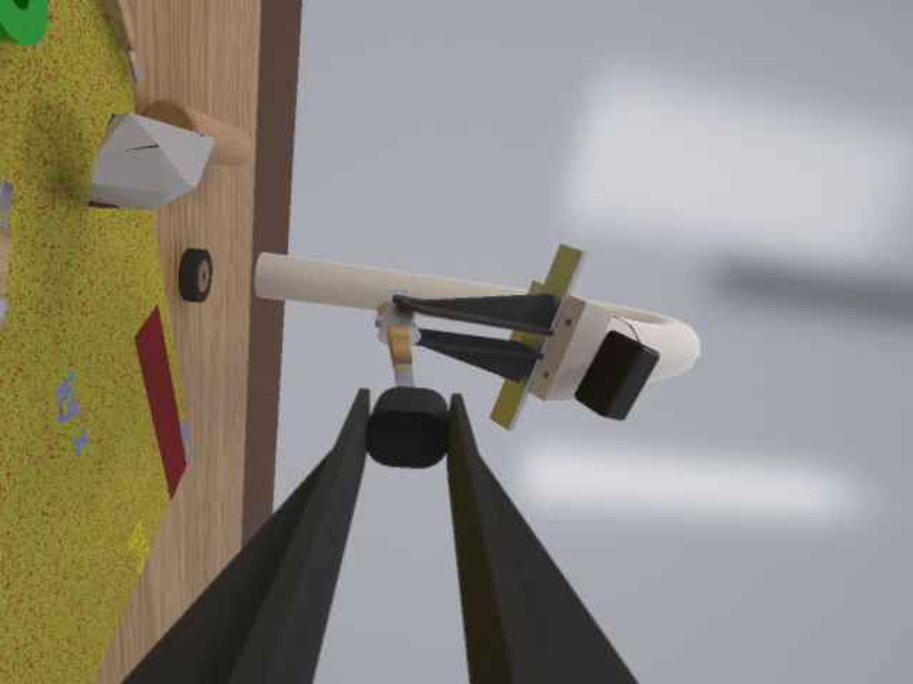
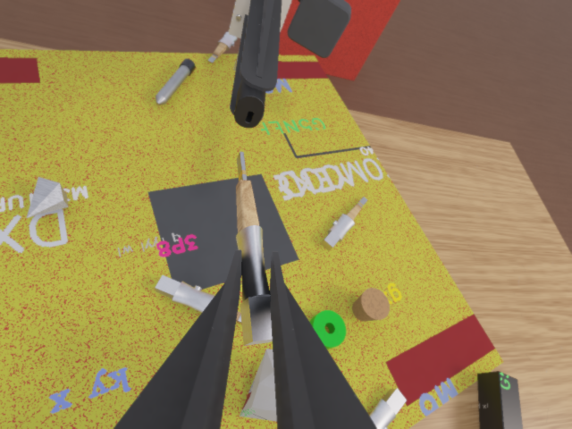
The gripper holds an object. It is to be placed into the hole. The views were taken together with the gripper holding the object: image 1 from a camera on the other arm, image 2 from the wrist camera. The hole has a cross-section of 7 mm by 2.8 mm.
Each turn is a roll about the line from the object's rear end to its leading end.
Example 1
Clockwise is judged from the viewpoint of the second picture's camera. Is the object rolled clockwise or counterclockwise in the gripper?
clockwise
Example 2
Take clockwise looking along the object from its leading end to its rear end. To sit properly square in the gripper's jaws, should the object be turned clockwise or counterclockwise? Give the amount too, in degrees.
18 degrees clockwise
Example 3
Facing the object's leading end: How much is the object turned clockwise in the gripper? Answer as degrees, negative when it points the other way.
-18
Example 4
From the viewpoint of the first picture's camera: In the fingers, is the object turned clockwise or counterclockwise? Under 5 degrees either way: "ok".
counterclockwise
